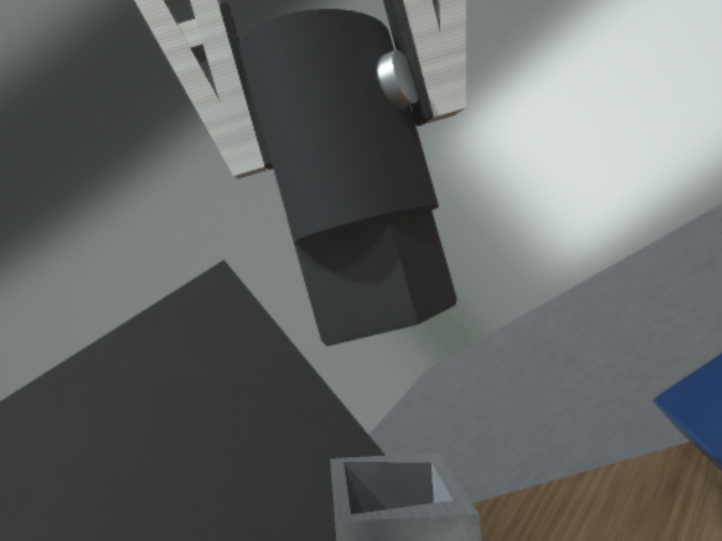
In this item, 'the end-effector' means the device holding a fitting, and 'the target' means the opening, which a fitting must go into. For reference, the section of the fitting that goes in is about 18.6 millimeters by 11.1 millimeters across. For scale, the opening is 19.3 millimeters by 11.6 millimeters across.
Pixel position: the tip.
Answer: [398, 323]

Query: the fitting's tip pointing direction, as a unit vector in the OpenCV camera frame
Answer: [0.27, 0.96, -0.02]

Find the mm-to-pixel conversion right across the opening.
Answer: 8.2

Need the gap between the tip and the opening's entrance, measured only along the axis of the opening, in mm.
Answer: 19.6 mm

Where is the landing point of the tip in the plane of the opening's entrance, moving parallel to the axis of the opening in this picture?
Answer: [409, 481]

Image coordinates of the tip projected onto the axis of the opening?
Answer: [381, 324]

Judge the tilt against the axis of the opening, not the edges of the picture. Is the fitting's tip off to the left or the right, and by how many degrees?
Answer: The right, 11°

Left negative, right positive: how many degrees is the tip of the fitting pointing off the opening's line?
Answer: 11°

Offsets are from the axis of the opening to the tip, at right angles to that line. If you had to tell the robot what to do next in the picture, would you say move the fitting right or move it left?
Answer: I'd say move it left.

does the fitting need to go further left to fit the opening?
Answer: yes

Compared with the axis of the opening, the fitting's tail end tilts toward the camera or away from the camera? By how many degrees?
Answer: 0°

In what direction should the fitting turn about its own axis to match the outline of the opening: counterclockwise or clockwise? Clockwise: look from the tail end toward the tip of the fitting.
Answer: counterclockwise

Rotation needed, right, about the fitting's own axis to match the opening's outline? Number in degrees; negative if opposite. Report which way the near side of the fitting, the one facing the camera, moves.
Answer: 31

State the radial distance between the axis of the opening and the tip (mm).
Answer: 1.9 mm
